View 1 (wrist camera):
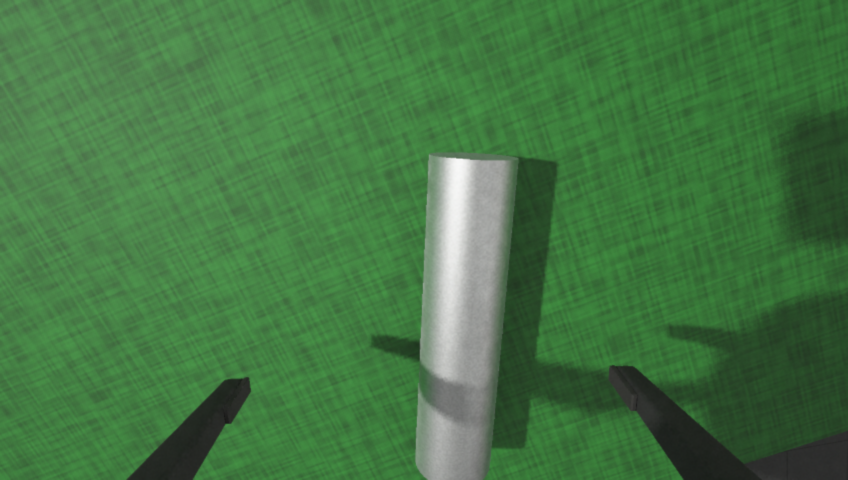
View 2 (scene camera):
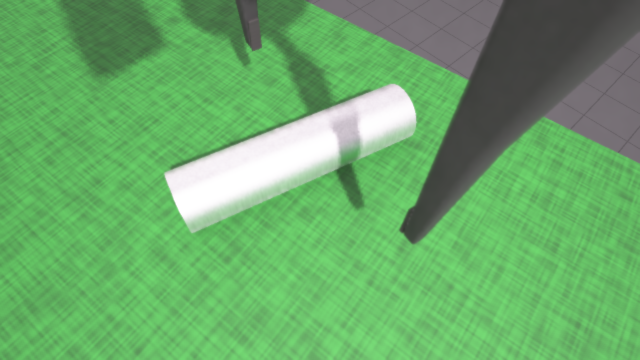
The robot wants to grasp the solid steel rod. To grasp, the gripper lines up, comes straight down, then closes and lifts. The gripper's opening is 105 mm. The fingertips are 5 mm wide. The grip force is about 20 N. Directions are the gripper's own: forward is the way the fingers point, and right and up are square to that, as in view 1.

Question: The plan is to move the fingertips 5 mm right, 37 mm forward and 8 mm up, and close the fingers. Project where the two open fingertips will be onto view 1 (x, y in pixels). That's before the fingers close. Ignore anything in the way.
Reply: [297, 308] and [583, 298]

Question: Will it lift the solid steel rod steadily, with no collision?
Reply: Yes

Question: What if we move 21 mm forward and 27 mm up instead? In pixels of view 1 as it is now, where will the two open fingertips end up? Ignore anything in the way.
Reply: [263, 274] and [588, 263]

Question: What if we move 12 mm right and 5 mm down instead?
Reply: [291, 397] and [646, 386]
